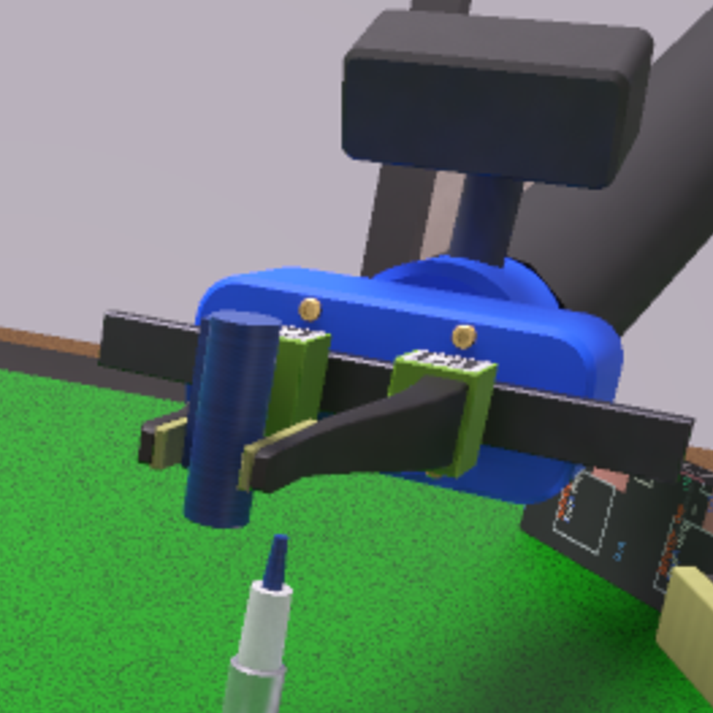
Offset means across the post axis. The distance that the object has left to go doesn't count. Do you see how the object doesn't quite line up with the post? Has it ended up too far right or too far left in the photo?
It's ended up too far left.
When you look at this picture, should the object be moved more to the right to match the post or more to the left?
right
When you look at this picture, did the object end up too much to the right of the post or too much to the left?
left
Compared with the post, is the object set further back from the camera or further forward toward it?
Further forward
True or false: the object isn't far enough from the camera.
True
